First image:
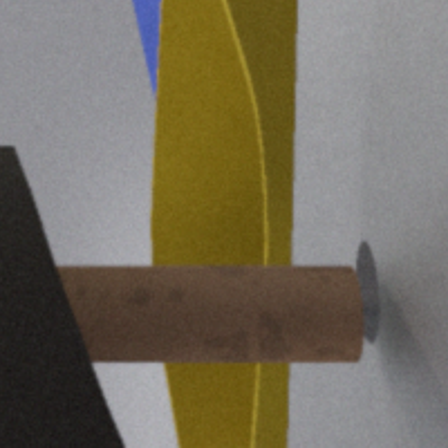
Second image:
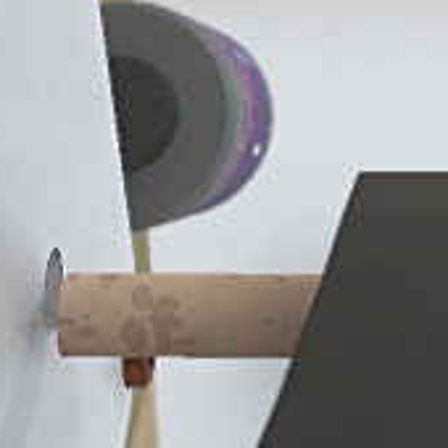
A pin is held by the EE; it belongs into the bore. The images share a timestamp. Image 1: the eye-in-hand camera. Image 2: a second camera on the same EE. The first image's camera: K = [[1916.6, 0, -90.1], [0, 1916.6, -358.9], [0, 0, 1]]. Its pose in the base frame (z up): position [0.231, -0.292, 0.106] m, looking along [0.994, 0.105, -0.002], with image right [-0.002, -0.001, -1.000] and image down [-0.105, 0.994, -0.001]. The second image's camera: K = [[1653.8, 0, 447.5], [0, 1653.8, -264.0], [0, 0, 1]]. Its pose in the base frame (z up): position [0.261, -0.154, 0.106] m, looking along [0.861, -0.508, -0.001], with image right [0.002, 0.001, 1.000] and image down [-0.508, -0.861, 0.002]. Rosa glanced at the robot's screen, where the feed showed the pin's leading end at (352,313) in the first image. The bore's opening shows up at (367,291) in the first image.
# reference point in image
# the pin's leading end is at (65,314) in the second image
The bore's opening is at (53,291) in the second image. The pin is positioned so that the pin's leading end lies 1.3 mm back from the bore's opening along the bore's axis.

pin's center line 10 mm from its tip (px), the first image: (178,313)
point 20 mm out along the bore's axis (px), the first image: (24,291)
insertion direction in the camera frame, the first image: [1.00, 0.00, 0.00]
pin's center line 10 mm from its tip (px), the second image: (216,315)
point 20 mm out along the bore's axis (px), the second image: (349,291)
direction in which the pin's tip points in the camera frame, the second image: [-1.00, 0.00, 0.00]
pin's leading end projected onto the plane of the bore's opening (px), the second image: (45,314)
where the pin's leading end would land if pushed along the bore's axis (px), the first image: (376,313)
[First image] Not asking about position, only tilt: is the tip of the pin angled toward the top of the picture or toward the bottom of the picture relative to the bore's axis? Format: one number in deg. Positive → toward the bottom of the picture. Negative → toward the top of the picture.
0.0
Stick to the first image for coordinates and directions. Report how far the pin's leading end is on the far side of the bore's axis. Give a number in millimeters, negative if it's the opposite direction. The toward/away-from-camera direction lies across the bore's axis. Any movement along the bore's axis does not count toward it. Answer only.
-1.8
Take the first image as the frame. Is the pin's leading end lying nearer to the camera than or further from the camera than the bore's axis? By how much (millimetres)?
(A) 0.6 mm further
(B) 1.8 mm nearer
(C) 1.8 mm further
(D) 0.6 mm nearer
B
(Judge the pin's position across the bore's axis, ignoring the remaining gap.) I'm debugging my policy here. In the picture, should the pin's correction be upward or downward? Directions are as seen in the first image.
Upward
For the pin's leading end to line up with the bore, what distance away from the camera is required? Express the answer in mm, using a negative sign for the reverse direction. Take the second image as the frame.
1.6
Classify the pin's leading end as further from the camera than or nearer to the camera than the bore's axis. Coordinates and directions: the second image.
nearer
